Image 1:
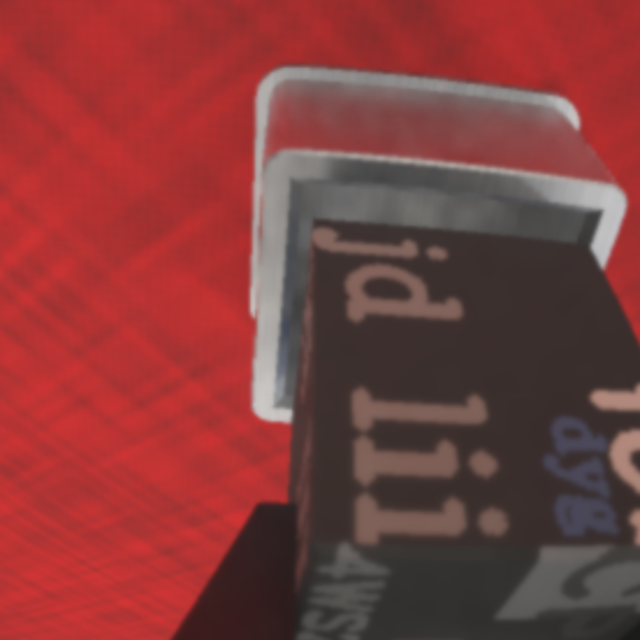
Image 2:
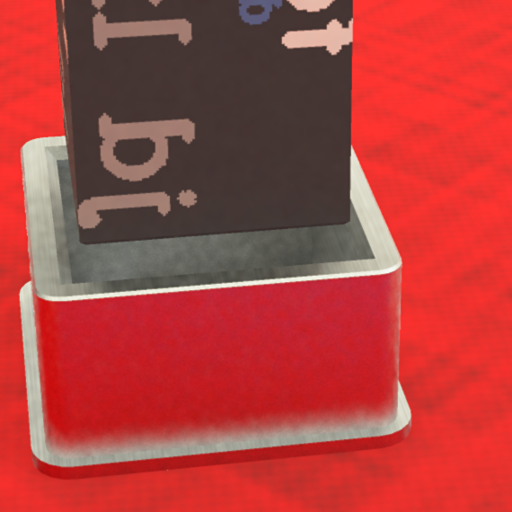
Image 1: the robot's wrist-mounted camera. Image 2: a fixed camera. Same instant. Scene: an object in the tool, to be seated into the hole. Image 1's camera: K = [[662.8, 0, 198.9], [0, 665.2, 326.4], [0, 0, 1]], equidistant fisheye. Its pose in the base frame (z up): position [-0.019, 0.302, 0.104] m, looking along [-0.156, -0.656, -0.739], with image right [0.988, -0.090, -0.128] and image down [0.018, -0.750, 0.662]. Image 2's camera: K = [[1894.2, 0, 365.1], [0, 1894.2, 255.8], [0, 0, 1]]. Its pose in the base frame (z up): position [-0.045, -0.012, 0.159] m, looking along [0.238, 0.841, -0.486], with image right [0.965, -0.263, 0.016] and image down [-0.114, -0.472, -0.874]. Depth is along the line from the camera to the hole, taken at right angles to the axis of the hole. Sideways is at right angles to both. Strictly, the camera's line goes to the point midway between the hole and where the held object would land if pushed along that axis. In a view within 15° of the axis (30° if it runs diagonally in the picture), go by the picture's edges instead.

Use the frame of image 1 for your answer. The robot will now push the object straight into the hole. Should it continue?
Yes. It's lined up and straight, so push it straight in.

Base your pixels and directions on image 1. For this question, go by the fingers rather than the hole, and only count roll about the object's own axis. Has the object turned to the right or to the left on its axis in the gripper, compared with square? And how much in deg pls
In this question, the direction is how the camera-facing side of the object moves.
0°

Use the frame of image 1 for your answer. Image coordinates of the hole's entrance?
(426, 319)

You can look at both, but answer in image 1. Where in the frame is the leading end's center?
(429, 336)

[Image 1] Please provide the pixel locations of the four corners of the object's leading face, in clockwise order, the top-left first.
(318, 220), (580, 245), (507, 423), (296, 411)

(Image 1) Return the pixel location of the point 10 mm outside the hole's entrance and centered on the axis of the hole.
(435, 366)

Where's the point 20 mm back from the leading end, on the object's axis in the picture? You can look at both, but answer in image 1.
(448, 444)

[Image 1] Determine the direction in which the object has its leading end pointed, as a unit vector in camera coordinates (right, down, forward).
[0.13, -0.66, 0.74]

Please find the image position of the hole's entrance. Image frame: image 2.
(201, 199)

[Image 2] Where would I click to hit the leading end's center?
(200, 177)

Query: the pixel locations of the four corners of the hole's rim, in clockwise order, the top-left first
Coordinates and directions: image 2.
(55, 150), (312, 132), (361, 253), (72, 277)

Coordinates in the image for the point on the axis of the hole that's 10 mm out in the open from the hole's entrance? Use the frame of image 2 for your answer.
(199, 139)

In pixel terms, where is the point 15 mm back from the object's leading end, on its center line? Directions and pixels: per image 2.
(197, 84)

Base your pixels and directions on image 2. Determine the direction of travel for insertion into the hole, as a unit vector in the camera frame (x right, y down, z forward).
[-0.02, 0.87, 0.49]

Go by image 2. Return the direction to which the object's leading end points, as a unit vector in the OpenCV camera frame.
[-0.02, 0.87, 0.49]

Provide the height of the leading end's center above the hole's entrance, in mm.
3.8

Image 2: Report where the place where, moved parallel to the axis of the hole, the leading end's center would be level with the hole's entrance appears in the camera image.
(201, 199)

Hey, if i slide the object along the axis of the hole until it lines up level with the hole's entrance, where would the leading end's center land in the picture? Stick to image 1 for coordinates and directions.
(426, 319)
